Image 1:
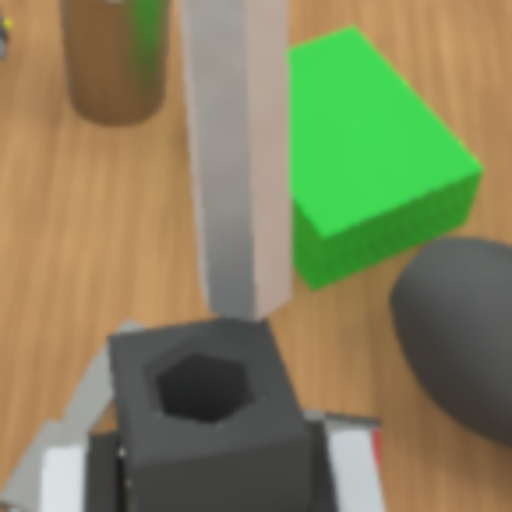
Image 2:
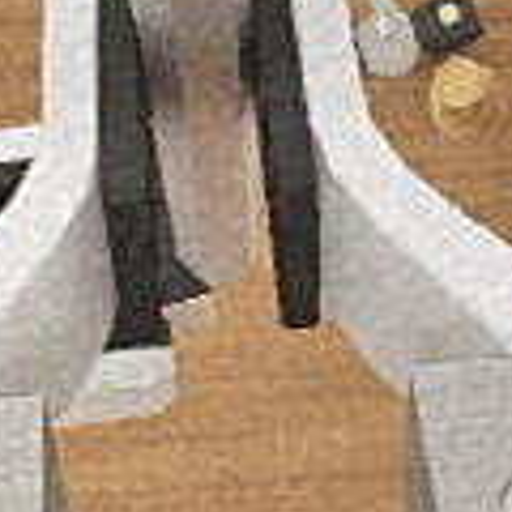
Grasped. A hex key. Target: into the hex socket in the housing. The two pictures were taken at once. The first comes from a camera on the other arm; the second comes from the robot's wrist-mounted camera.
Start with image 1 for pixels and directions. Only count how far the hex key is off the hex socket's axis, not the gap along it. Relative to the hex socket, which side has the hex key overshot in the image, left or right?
Right
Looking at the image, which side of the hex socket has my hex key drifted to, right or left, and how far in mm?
Right, 3.4 mm
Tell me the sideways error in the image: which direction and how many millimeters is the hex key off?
Right, 3.4 mm
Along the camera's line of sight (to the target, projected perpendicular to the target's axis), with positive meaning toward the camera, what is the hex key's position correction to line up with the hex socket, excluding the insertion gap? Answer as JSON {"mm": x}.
{"mm": 9.3}
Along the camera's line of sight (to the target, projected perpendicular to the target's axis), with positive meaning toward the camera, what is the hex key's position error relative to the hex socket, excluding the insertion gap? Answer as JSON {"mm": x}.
{"mm": -9.3}
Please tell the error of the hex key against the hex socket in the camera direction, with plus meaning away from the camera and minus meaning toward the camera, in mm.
+9.3 mm
